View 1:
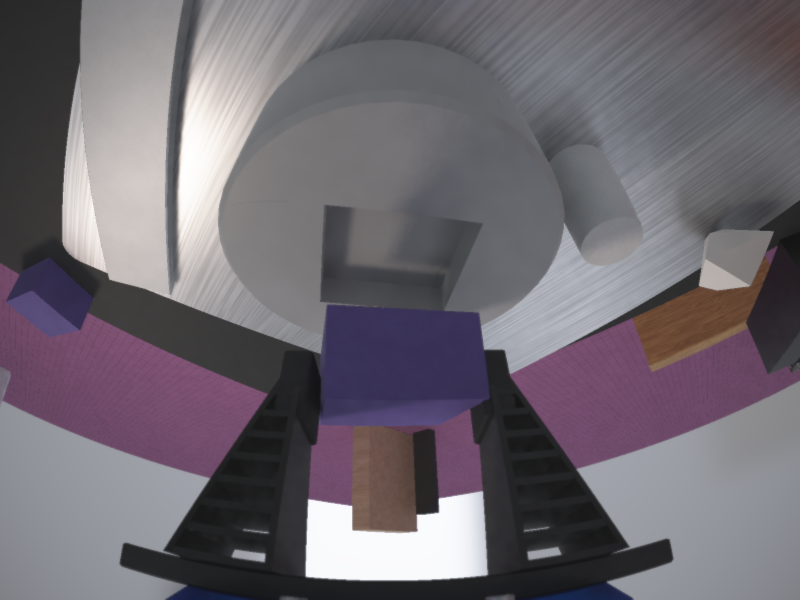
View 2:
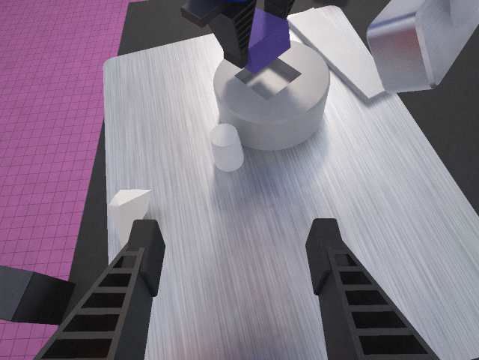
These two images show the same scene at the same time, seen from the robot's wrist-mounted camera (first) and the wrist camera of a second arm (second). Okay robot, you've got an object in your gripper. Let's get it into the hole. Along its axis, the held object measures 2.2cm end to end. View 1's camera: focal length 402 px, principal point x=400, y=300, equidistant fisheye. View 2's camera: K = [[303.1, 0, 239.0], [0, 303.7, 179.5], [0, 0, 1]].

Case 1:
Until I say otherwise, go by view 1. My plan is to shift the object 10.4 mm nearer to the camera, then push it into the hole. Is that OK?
No. Tilt the object's tail end 10 degrees nearer to the camera, pivoting on its leading end. Twist it 2 degrees anticlockwise, as seen from its tail end. Then make that move, and push it straight in.
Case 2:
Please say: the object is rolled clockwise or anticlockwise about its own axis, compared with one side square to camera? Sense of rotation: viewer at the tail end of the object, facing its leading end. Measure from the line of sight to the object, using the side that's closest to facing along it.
clockwise
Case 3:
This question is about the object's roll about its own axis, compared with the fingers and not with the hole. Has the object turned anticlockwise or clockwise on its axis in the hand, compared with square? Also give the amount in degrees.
clockwise, 12 degrees
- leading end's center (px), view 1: x=390, y=336
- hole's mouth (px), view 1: x=392, y=266
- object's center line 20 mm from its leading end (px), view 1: x=393, y=408
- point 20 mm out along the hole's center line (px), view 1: x=394, y=327
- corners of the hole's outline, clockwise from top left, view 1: x=324, y=204, x=483, y=223, x=443, y=312, x=320, y=301
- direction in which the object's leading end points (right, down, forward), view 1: [-0.05, -0.89, 0.45]
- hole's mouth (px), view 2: x=267, y=74
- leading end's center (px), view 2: x=257, y=52
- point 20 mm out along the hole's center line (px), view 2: x=267, y=54
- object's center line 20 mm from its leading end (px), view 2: x=252, y=29
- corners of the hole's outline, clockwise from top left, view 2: x=234, y=75, x=268, y=51, x=302, y=73, x=267, y=100
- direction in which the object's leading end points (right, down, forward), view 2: [0.23, 0.53, 0.81]
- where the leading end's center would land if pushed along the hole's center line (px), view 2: x=258, y=69
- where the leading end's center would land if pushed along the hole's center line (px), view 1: x=390, y=289
